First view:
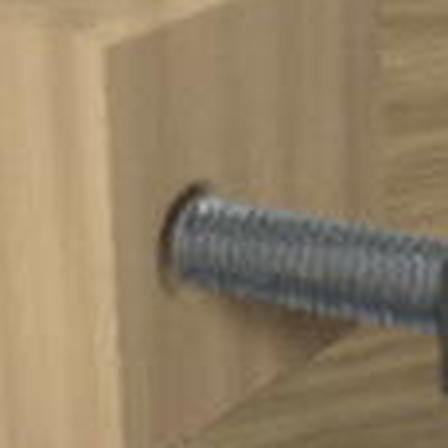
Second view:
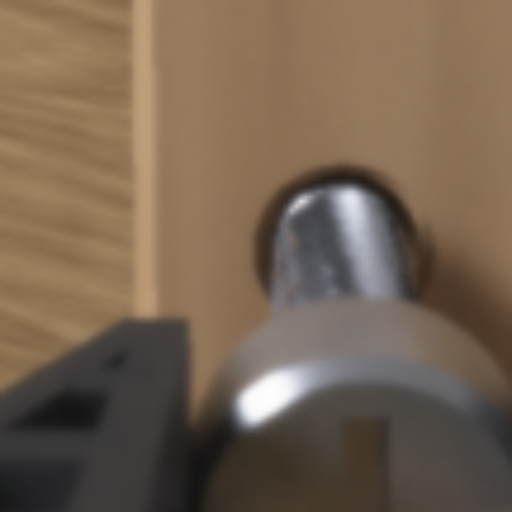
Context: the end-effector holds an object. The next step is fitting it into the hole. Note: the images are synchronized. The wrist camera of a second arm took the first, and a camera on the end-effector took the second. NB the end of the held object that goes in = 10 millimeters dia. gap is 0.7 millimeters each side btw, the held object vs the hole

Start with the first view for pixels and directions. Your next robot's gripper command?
It's lined up and straight, so slide it straight in.
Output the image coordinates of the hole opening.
(194, 242)
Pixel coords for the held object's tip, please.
(195, 240)
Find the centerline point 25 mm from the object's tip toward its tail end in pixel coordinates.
(402, 280)
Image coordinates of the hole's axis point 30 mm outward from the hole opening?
(440, 295)
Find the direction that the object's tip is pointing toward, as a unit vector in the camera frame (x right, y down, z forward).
[-0.86, -0.12, 0.50]
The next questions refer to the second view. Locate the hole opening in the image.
(343, 252)
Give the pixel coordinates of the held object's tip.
(340, 247)
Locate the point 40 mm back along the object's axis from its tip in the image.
(360, 487)
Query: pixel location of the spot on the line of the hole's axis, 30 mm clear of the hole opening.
(340, 418)
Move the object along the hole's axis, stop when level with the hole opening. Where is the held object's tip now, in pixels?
(340, 246)
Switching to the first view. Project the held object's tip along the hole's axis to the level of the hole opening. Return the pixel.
(192, 239)
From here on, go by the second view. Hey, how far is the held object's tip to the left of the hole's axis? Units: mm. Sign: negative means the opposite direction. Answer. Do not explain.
0.2
